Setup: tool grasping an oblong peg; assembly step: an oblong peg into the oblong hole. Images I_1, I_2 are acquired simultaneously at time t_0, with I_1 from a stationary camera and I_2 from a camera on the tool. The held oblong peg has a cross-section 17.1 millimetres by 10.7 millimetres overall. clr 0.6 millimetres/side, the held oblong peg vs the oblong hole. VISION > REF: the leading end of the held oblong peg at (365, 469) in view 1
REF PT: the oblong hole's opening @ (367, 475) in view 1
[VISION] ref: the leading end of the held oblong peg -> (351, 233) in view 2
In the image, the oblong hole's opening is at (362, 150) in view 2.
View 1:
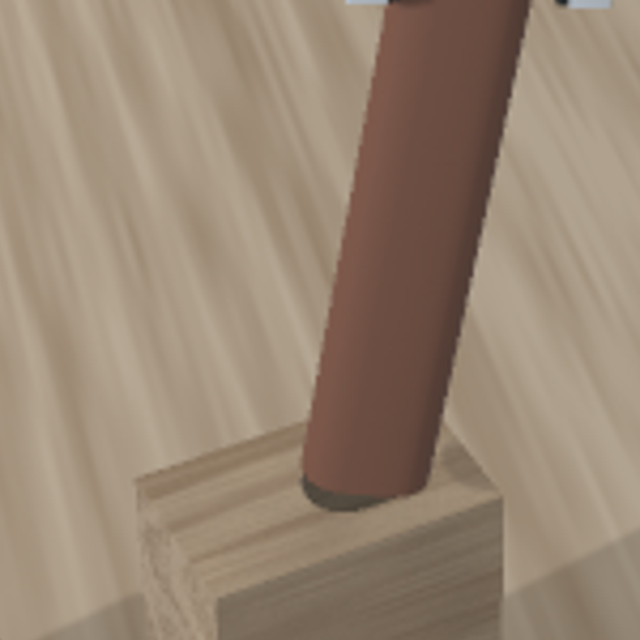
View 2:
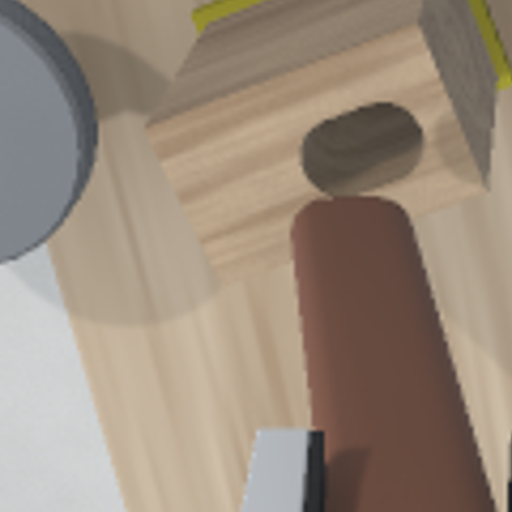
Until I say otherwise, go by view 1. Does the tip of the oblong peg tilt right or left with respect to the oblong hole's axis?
Left

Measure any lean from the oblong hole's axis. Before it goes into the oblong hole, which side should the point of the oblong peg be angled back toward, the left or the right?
It should be angled back toward the right.
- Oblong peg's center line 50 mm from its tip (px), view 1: (428, 153)

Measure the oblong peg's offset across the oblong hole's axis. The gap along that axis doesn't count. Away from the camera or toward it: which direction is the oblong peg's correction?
Away from the camera.

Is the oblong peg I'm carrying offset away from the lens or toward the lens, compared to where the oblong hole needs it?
It's offset toward the lens.
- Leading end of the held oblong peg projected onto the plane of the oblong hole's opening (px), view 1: (366, 520)
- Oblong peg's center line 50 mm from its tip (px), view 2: (383, 387)

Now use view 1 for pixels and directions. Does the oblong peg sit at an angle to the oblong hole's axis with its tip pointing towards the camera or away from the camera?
Towards

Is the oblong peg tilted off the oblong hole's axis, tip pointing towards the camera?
Yes

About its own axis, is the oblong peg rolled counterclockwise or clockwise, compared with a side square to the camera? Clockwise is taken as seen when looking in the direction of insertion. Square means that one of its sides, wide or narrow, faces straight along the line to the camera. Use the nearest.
Counterclockwise
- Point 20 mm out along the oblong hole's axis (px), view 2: (347, 204)
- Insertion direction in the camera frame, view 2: [0.06, -0.51, 0.86]
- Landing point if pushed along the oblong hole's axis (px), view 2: (358, 208)

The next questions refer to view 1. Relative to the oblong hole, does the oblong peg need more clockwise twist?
No.

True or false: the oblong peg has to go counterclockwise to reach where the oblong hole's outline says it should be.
True.
